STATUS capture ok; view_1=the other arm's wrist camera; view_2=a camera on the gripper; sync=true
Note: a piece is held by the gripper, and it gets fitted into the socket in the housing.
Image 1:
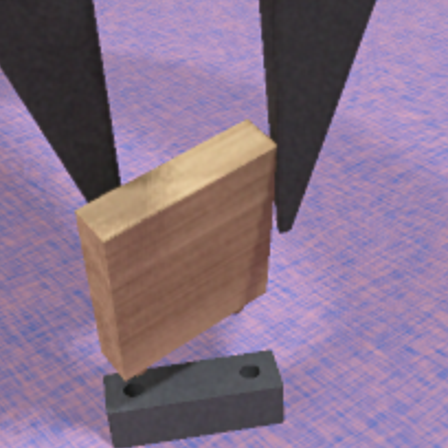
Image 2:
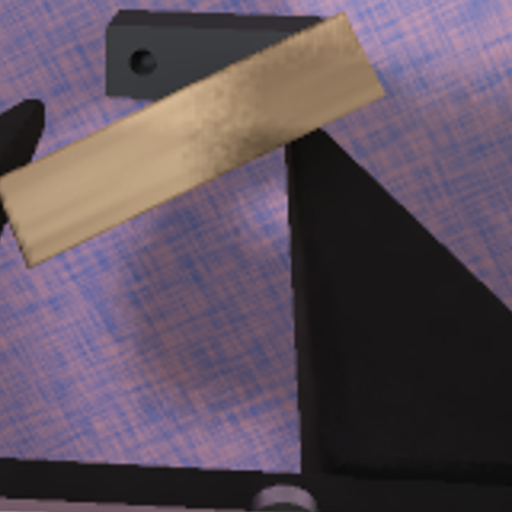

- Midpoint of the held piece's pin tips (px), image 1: (186, 337)
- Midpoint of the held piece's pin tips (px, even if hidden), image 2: (216, 104)
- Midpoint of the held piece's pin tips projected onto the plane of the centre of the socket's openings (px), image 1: (190, 371)
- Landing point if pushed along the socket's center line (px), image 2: (218, 83)
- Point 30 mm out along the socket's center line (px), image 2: (213, 110)

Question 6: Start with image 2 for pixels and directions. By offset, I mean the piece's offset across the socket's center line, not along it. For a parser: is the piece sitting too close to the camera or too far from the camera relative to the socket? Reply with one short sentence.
It is too far from the camera.

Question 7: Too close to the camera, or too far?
Too far.
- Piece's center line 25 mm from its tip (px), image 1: (184, 288)

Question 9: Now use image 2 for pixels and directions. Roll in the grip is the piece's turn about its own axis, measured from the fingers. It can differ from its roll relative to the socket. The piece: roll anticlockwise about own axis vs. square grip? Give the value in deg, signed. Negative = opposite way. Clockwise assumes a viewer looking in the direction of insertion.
+28
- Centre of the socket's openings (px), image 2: (219, 65)
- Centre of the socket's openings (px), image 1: (192, 380)

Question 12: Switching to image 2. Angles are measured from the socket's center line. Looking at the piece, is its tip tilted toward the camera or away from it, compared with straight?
away

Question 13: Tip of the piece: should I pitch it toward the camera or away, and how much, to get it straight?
Toward, 17°

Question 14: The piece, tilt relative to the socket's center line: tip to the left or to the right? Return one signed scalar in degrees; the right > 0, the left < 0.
+3

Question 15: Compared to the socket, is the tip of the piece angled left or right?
Right.

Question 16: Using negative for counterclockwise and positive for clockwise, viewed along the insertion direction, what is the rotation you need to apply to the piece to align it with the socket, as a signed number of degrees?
+28°
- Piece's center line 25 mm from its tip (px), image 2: (209, 113)

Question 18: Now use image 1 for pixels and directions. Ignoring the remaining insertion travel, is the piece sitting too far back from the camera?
Yes.
